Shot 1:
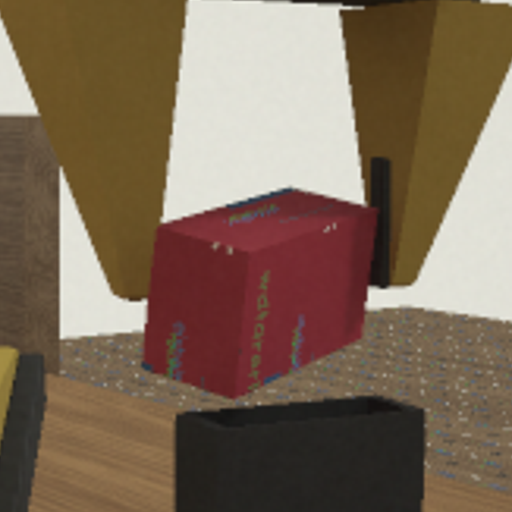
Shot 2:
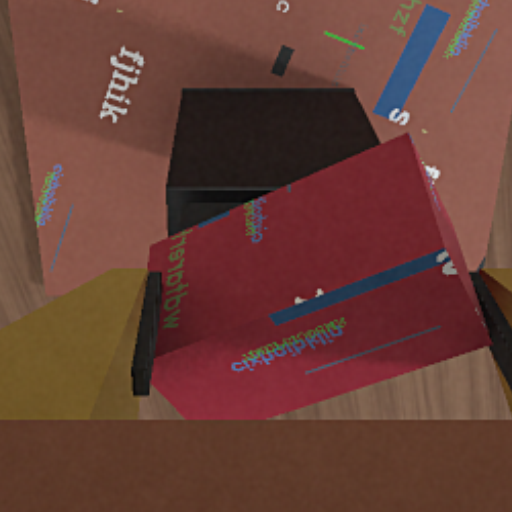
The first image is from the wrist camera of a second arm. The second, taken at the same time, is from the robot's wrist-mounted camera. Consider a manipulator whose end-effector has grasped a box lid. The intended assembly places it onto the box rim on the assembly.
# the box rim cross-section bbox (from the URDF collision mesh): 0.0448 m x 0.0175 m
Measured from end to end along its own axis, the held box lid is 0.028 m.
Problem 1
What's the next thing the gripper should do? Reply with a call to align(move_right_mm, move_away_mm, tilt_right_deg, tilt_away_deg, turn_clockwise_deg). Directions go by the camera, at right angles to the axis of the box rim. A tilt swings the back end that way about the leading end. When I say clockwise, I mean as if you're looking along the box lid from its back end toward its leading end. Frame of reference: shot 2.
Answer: align(-3.3, 17.8, 3, -12, 29)

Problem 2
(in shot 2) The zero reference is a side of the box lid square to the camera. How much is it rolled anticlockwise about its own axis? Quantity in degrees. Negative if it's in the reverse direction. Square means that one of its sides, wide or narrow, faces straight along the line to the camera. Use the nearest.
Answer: 21.9

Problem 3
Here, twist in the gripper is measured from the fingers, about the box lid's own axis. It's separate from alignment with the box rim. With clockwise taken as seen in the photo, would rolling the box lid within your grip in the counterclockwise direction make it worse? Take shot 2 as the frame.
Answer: Yes

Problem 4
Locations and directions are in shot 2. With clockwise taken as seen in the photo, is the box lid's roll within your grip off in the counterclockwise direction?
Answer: Yes
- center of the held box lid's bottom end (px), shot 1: (257, 353)
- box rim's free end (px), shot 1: (302, 411)
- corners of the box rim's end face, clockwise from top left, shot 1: (175, 413), (376, 394), (426, 409), (217, 430)
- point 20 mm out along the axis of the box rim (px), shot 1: (304, 306)
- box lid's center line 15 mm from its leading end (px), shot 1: (264, 281)
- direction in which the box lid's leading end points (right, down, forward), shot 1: [-0.09, 0.94, 0.32]
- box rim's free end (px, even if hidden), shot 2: (291, 295)
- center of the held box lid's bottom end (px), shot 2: (298, 233)
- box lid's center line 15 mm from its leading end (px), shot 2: (304, 293)
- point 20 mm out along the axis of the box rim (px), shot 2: (299, 356)
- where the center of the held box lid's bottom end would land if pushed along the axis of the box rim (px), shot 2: (294, 212)
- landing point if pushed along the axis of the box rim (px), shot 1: (256, 395)
